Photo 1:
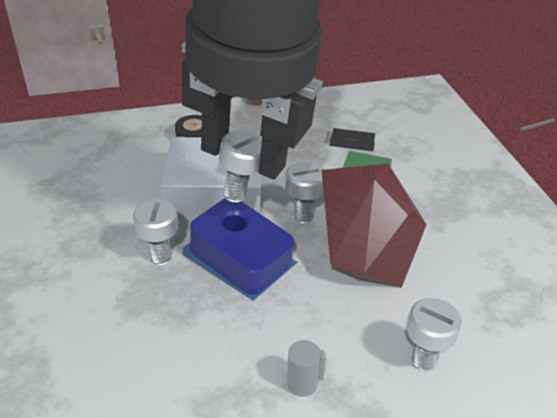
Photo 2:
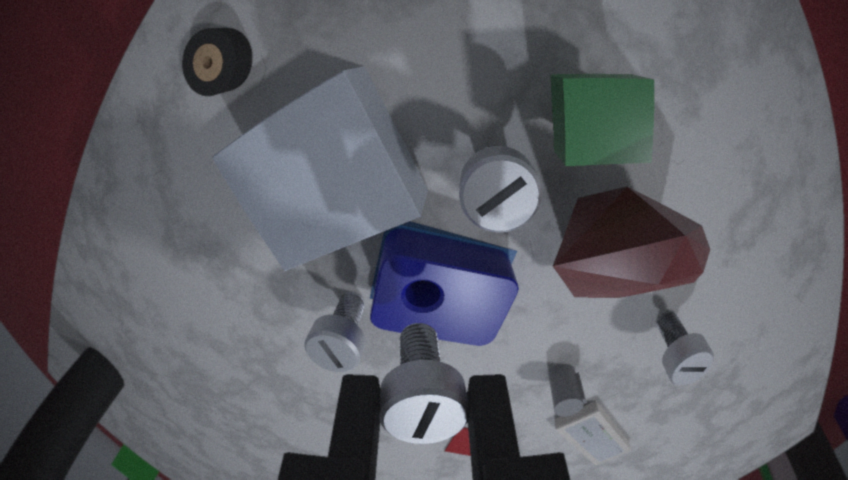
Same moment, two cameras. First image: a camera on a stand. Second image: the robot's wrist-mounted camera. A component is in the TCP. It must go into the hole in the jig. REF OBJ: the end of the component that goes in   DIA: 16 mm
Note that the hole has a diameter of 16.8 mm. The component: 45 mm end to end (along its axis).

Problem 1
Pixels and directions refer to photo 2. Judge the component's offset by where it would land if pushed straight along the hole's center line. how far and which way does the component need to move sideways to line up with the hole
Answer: 1.8 mm right

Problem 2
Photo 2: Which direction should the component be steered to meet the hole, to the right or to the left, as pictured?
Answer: It should be steered to the right.

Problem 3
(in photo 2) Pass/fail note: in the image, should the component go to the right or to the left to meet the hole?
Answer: To the right

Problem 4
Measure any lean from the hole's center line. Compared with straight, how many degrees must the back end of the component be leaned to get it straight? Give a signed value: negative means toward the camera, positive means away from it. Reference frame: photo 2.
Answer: +6°

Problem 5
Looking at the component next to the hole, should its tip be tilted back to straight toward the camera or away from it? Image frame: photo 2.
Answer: Its tip should be tilted back toward the camera.

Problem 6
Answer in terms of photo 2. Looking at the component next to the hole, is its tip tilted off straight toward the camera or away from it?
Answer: Its tip is tilted off away from the camera.

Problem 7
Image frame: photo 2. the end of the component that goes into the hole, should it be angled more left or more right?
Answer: right
